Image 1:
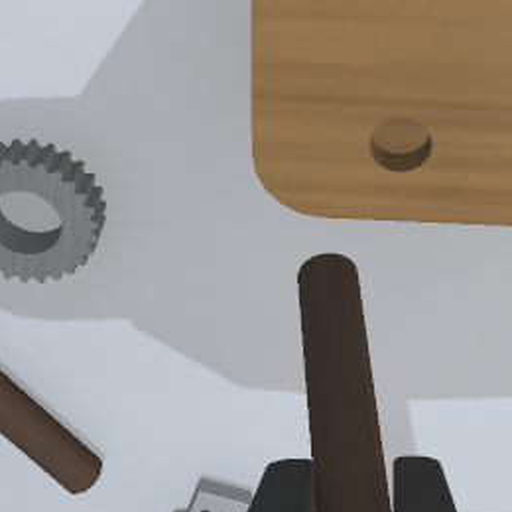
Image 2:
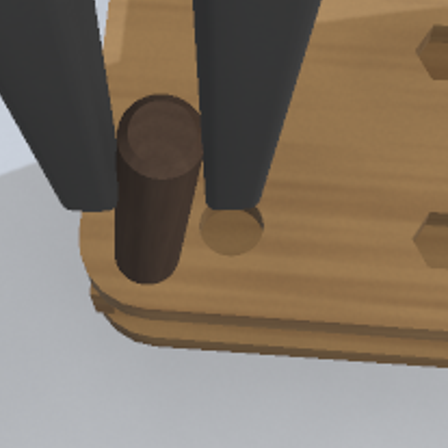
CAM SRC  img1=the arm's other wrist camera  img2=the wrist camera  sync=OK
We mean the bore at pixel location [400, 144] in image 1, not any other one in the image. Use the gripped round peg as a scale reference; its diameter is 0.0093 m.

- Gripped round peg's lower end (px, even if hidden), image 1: (327, 271)
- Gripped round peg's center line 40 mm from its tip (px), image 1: (349, 477)
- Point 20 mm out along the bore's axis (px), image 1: (402, 211)
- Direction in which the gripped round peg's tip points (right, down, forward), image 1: [-0.11, -0.61, 0.79]
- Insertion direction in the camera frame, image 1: [0.00, -0.53, 0.85]
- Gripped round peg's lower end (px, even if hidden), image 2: (147, 254)
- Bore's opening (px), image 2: (231, 225)
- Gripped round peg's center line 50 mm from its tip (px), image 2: (160, 146)
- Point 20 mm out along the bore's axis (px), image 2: (229, 177)
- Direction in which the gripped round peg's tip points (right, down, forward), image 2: [-0.10, 0.26, 0.96]
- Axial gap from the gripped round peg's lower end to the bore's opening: 19.0 mm
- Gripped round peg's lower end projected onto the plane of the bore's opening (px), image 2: (156, 294)
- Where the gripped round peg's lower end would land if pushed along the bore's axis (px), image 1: (331, 205)
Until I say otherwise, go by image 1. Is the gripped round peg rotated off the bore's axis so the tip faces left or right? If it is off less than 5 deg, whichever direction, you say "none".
Left
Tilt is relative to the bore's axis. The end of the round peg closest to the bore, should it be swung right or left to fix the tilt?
It should be swung right.
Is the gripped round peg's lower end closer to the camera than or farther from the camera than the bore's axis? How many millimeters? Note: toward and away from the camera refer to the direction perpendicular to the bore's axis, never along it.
Farther, 11.9 mm
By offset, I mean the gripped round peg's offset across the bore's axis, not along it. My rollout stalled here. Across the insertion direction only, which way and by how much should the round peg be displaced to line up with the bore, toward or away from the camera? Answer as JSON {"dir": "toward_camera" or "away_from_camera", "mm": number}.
{"dir": "toward_camera", "mm": 11.9}
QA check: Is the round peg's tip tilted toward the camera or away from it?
The tip is tilted 5.5° toward the camera.
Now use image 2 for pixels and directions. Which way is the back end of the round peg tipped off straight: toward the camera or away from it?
The back end is tipped toward the camera.
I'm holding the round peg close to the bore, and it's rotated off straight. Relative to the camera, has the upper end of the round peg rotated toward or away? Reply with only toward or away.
toward
